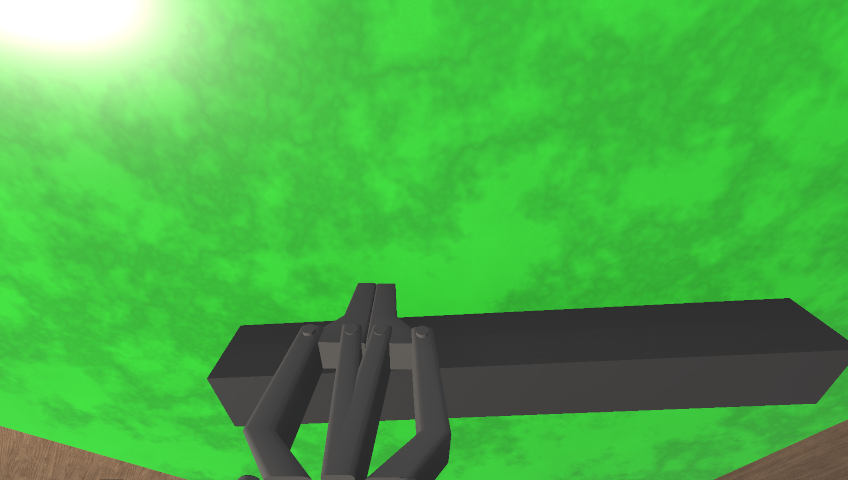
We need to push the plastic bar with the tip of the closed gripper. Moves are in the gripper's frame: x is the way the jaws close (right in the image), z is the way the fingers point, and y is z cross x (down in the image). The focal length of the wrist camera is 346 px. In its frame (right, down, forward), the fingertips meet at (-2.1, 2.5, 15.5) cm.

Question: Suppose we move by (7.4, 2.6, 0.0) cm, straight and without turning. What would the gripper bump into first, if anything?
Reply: The plastic bar
